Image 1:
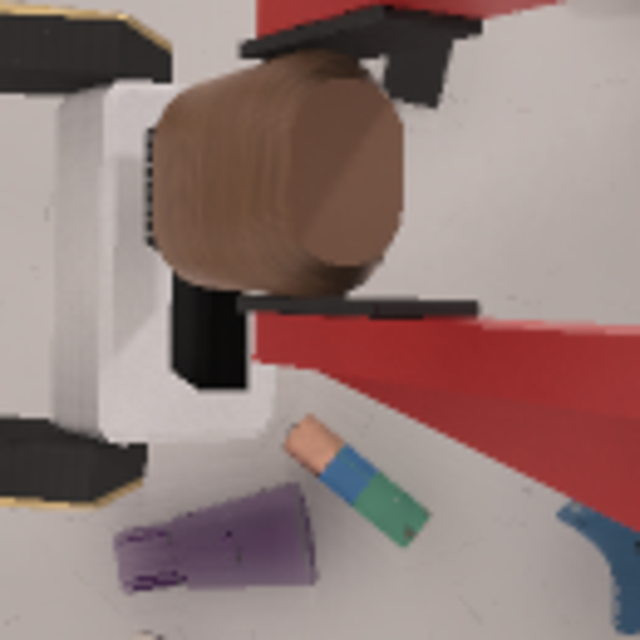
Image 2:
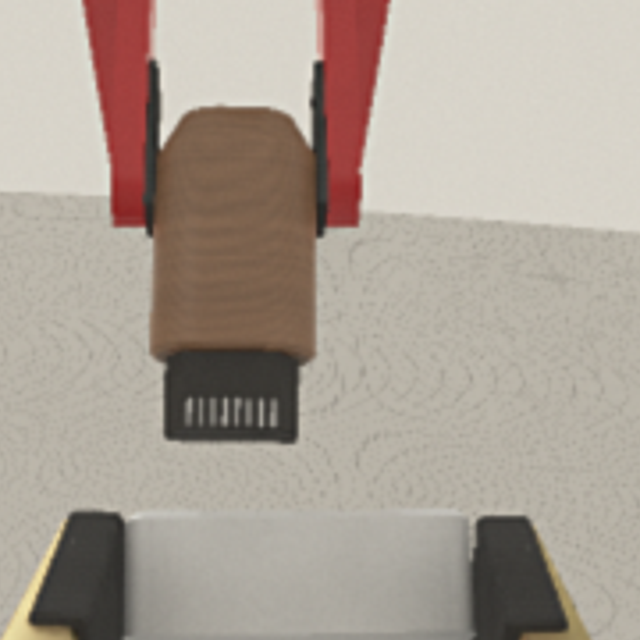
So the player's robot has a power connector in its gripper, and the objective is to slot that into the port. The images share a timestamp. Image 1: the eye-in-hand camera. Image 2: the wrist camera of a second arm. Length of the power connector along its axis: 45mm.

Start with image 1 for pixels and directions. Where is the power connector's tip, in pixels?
[188, 188]
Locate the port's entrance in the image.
[210, 317]
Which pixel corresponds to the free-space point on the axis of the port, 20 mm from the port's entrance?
[291, 323]
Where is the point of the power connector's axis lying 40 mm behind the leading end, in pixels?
[322, 174]
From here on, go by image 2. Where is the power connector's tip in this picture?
[230, 436]
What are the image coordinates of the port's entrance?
[343, 536]
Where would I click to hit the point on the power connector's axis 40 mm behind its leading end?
[236, 157]
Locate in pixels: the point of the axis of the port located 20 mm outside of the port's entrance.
[338, 400]
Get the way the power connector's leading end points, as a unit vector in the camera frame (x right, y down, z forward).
[-0.01, 0.98, -0.21]
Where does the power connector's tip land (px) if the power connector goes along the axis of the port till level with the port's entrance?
[231, 519]
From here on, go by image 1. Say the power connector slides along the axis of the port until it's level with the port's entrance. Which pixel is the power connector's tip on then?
[145, 192]
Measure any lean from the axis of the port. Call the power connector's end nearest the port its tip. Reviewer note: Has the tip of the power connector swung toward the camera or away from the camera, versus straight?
The tip has swung 9° away from the camera.
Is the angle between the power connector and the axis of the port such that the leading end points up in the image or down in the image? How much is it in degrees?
up, 1°
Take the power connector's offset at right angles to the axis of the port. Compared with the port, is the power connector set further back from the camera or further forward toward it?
Further forward
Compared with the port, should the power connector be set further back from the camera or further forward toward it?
Further back
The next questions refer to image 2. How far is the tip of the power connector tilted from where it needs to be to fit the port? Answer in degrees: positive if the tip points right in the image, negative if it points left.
-2°
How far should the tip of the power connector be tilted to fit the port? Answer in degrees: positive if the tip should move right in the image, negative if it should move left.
+2°
